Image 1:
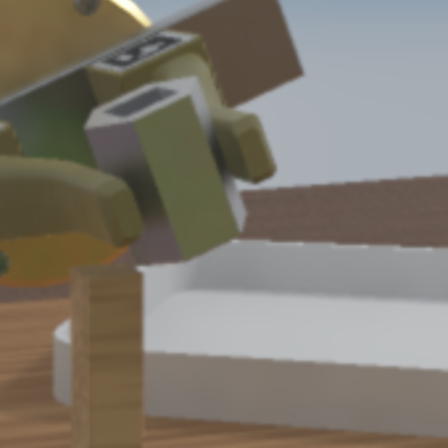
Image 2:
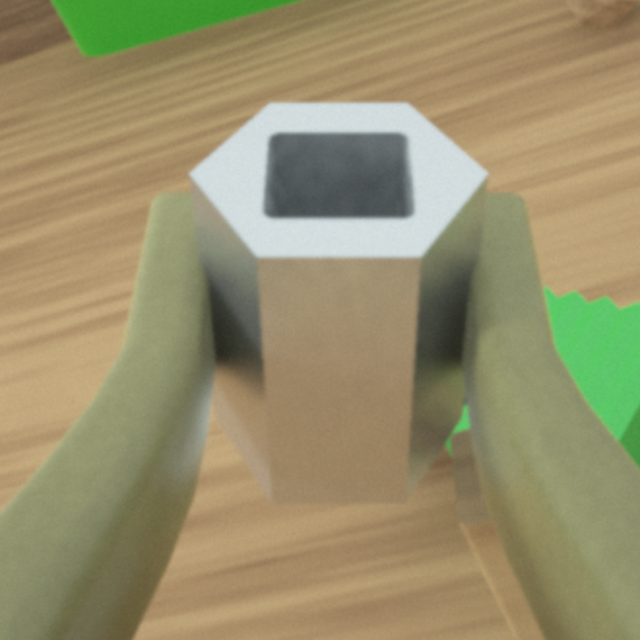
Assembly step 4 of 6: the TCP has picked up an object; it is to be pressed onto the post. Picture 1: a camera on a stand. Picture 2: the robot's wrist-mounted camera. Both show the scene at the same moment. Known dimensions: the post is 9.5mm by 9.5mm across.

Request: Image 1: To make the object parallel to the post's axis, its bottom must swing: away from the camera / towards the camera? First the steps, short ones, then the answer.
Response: If it were straight, the object would be seen about 79° from end-on
It's seen about 73° from end-on
Its tail end leans 79 - 73 = 6° towards the camera, so its bottom points away from the camera
Answer: towards
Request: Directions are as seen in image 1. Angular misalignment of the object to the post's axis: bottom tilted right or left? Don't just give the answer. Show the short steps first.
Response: Bottom at x=192, y=241
20 mm back along its center line: x=150, y=128
If it were straight, that would be at x=193, y=117
The difference has a component of 43.1 px left
At about 6.4 px/mm, that's 43.1 / 6.4 = 6.7 mm
Its tail end leans asin(6.7 / 20) = 20° that way, so its bottom points right
Answer: right
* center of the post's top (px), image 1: x=106, y=270
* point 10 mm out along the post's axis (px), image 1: x=106, y=209
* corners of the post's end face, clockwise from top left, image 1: x=69, y=267, x=123, y=262, x=145, y=273, x=89, y=278
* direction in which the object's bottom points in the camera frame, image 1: [0.39, 0.88, 0.28]
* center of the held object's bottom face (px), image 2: x=338, y=420
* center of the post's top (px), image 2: x=512, y=464
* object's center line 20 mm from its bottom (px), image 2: x=338, y=227
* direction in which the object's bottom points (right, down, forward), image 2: [0.00, 0.75, 0.66]
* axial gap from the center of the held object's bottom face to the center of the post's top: 4.7 mm
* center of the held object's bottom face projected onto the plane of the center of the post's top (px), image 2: x=358, y=455
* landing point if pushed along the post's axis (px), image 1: x=191, y=269
